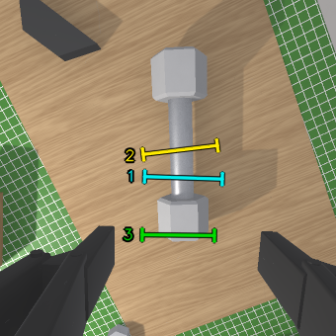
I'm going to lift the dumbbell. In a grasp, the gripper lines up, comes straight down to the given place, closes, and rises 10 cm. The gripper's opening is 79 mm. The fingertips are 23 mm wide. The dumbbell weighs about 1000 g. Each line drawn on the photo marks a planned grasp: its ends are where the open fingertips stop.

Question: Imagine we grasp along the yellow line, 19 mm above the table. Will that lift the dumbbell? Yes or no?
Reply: Yes
